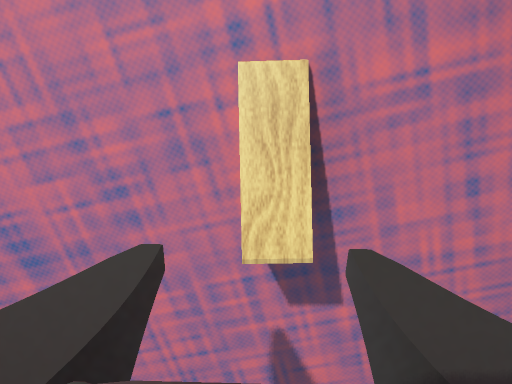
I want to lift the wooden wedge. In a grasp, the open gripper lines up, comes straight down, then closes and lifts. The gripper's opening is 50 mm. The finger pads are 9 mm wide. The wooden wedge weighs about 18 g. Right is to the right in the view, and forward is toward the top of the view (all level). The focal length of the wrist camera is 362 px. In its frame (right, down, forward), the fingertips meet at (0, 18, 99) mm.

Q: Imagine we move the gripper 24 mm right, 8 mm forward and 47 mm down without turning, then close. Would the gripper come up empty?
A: Yes

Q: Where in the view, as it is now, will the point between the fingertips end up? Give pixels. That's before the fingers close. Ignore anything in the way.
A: (320, 171)

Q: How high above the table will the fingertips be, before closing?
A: 11 mm

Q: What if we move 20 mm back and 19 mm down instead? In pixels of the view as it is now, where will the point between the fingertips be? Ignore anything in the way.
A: (256, 276)

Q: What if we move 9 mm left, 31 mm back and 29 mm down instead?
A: (234, 284)

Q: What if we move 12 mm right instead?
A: (300, 259)

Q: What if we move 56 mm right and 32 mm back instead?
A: (437, 347)

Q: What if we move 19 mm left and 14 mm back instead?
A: (189, 300)

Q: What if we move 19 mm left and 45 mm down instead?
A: (209, 193)

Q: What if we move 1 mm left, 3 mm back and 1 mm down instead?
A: (252, 266)
